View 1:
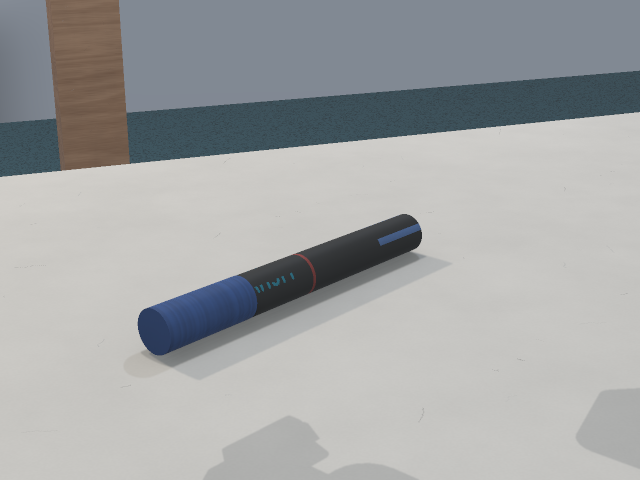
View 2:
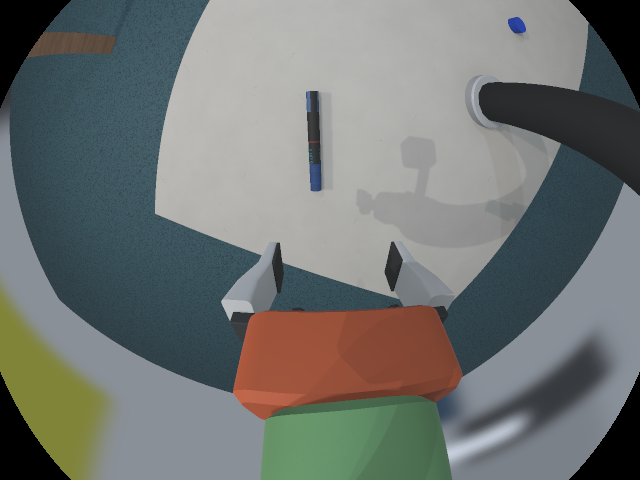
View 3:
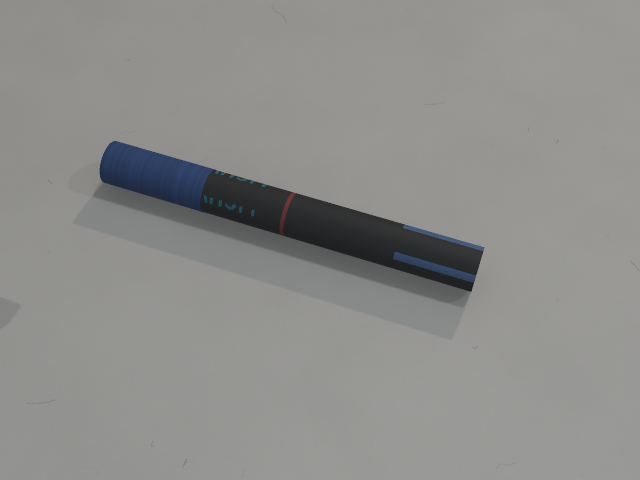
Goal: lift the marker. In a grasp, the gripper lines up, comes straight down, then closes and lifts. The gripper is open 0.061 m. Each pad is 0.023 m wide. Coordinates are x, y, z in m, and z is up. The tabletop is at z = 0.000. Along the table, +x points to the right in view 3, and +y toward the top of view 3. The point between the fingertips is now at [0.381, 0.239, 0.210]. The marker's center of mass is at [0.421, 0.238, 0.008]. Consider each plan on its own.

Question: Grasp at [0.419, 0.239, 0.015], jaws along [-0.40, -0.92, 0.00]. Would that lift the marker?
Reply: No

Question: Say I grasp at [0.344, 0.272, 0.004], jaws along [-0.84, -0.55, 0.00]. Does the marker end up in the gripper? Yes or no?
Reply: No

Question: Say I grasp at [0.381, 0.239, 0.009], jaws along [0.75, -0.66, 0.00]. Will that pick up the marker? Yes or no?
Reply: No

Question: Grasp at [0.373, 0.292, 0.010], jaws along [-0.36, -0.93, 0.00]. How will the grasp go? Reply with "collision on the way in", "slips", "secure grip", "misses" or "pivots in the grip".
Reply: collision on the way in

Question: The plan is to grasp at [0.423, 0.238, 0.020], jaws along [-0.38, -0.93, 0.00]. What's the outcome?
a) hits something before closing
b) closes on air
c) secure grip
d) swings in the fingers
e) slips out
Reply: b

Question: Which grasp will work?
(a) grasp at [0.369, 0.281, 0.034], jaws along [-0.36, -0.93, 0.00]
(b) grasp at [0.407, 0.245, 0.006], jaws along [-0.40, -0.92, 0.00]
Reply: (b)
